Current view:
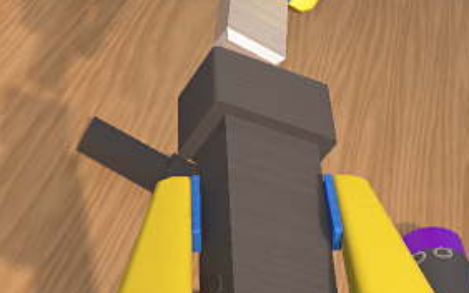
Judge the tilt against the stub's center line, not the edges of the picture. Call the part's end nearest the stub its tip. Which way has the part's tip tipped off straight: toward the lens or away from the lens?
Toward the lens, by 3.5°.

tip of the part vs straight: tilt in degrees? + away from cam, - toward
-3.5°

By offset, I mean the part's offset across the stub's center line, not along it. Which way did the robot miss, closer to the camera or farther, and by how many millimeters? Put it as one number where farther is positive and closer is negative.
-2.1 mm

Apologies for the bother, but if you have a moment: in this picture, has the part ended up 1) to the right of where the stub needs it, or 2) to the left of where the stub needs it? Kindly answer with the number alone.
1

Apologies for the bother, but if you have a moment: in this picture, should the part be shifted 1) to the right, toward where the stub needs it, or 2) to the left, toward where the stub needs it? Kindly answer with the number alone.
2

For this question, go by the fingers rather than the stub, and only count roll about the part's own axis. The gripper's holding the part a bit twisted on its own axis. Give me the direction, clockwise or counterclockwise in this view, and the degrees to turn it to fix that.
Counterclockwise, 26.7°

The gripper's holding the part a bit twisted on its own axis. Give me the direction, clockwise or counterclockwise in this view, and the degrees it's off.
Clockwise, 26.7°

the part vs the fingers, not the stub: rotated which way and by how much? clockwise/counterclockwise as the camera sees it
clockwise, 26.7°

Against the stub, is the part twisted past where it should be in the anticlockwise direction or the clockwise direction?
anticlockwise

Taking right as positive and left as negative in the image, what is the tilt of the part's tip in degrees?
-6.3°

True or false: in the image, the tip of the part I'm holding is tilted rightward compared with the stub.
False
